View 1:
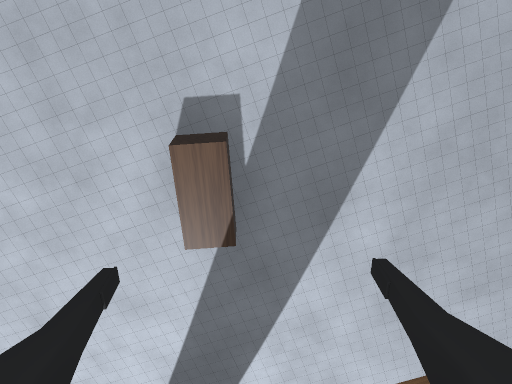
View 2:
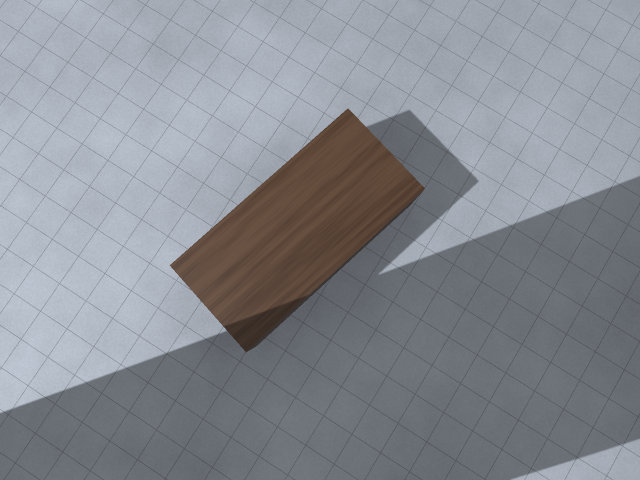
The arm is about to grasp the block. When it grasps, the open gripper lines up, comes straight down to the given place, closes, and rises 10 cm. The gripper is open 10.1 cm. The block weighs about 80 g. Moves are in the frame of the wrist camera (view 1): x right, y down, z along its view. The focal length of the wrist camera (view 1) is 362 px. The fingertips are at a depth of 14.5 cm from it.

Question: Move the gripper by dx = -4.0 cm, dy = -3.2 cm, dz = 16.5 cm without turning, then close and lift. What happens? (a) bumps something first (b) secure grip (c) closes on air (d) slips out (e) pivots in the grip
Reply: b

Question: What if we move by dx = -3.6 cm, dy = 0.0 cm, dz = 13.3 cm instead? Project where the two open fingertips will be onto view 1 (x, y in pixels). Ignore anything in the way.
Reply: (138, 234) and (270, 230)

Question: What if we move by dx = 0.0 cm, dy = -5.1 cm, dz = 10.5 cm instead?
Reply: (176, 165) and (323, 161)
